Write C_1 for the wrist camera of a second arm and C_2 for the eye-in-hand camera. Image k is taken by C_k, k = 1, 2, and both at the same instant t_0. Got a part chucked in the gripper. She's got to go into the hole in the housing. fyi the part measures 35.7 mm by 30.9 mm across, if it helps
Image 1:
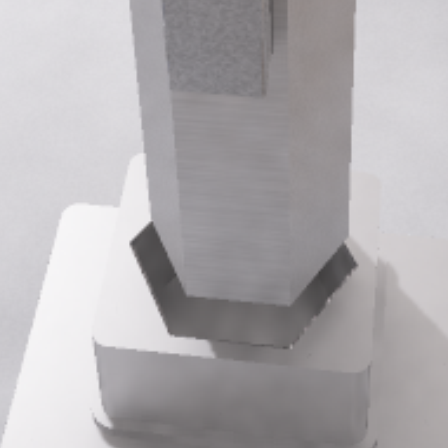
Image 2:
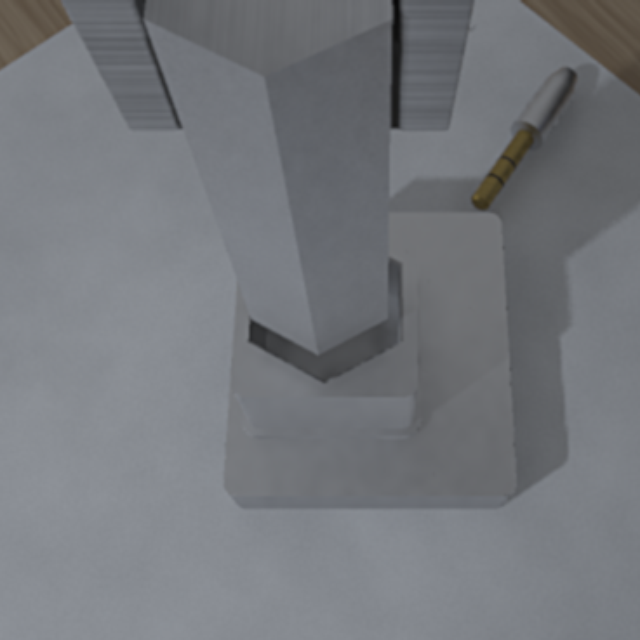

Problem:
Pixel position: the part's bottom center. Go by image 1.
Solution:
(248, 227)
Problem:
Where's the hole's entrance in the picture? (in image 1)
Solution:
(242, 254)
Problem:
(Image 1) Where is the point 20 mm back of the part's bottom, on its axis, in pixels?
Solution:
(246, 153)
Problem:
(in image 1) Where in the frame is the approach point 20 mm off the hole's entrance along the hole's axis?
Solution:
(240, 183)
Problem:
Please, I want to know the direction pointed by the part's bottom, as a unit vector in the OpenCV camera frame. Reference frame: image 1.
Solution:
[0.05, 0.79, 0.61]
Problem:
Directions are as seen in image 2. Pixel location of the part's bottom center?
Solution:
(320, 283)
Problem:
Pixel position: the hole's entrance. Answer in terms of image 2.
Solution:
(326, 302)
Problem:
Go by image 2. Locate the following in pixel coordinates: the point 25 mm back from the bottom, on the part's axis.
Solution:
(311, 223)
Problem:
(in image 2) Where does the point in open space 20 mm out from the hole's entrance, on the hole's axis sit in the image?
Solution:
(320, 258)
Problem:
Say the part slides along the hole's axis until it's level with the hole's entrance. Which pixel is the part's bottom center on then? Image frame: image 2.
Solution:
(322, 297)
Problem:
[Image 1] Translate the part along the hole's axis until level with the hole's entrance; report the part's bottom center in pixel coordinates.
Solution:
(249, 250)
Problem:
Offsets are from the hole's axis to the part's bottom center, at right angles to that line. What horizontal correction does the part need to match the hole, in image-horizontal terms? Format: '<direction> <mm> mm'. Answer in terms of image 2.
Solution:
right 1 mm
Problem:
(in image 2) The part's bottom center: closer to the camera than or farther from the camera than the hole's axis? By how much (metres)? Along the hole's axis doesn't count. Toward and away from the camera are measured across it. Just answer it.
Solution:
0.001 m farther
